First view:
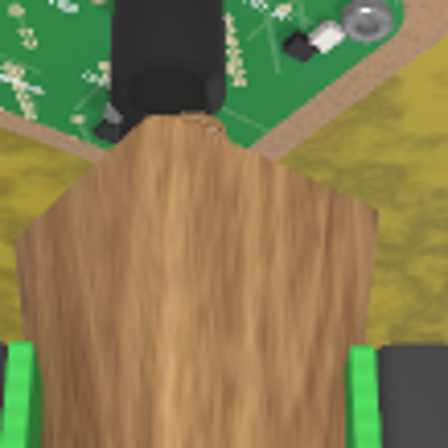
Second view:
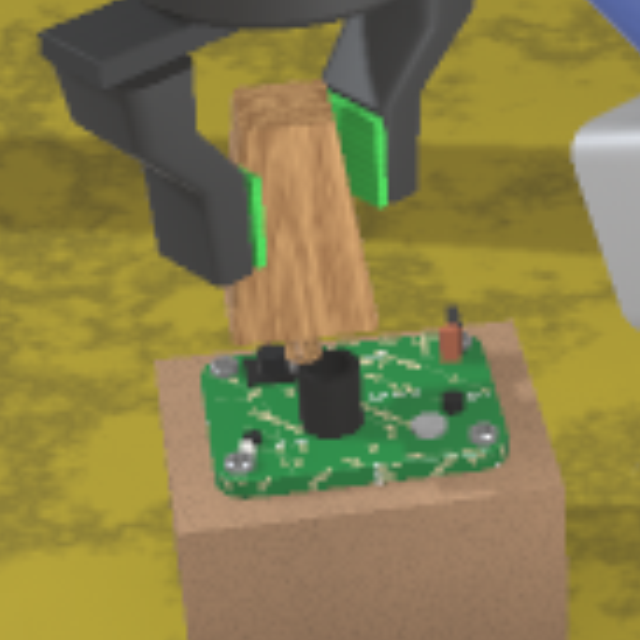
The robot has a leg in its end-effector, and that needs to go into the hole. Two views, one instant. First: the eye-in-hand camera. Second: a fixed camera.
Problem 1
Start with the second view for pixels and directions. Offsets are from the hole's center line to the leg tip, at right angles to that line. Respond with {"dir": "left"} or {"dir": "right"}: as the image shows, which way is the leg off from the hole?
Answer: {"dir": "left"}

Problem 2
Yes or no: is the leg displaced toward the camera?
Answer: No

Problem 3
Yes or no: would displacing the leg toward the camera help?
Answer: Yes

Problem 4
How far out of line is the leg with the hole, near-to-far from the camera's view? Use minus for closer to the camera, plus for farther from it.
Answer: +1 mm
